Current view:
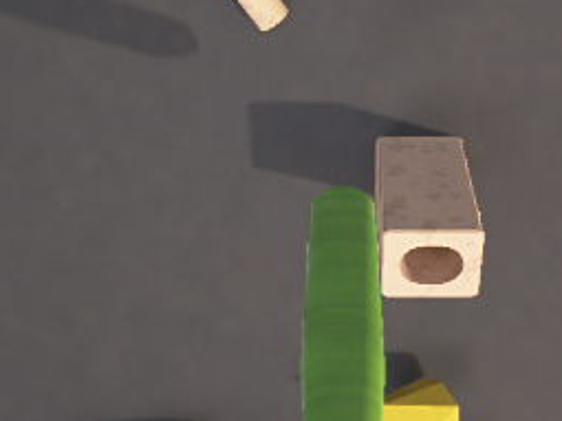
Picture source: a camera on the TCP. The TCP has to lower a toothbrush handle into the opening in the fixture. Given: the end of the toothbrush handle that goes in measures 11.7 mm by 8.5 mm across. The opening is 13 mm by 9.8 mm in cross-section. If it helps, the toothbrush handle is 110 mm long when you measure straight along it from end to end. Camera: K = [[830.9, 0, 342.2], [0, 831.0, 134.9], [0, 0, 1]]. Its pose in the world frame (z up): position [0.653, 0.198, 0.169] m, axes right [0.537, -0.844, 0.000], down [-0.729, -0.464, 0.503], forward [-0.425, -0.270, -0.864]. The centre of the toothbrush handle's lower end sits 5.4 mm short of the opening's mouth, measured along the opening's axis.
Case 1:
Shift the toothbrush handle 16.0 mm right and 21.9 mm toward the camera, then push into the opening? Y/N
No. That move goes the wrong way. Move the toothbrush handle 16.0 mm right and 21.9 mm away from the camera. Then guide it straight in.
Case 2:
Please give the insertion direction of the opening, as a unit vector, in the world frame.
[0.00, 0.00, -1.00]
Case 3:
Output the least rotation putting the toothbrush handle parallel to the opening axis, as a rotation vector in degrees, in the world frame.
[0, 0, 0]
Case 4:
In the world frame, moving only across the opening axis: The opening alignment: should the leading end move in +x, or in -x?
-x
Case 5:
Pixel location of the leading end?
(342, 197)
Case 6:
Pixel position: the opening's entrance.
(431, 265)
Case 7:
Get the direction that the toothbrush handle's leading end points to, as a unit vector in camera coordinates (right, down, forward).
[0.00, -0.50, 0.86]
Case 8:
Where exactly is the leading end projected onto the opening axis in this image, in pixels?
(434, 283)
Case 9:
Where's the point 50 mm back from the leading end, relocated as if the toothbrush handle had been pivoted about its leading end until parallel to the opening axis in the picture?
(342, 413)
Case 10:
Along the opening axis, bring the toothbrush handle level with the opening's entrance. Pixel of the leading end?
(342, 180)
